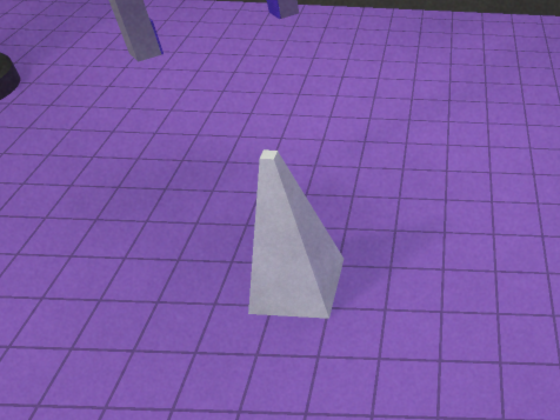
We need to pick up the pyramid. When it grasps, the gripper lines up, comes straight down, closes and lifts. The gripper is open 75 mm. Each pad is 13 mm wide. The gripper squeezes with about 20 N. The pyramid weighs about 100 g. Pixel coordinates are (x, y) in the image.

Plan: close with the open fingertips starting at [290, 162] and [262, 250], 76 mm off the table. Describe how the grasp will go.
It's held firmly, and lifts cleanly.
